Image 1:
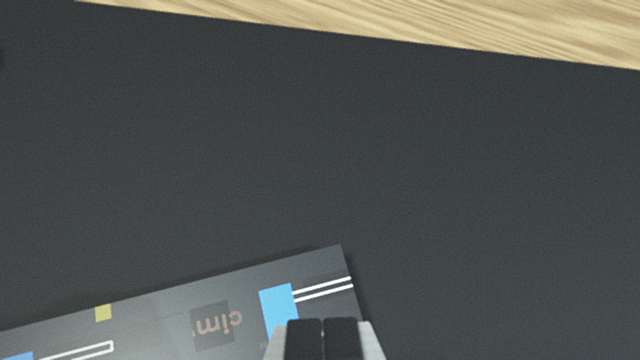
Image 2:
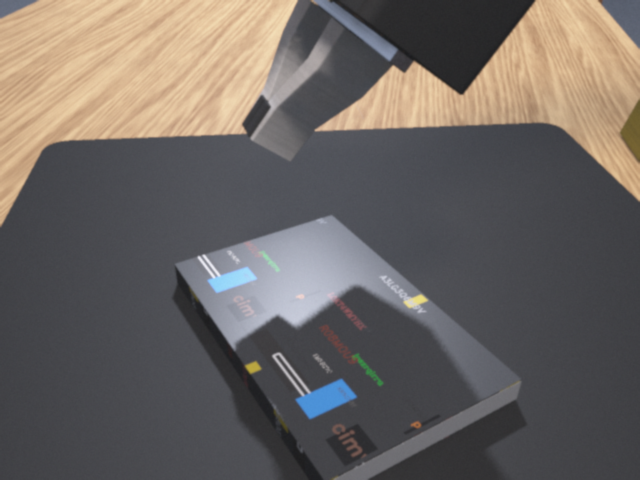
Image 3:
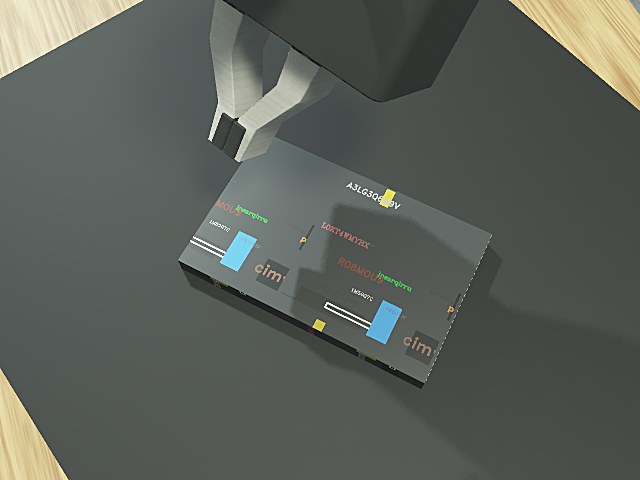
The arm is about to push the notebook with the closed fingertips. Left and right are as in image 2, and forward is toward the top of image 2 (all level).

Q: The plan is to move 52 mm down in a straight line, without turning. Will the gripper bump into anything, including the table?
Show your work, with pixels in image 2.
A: Path of the gripper's tip: (266, 142) to (269, 233)
Height above the table: 79 mm to 27 mm
Nothing is in the way.
Answer: No
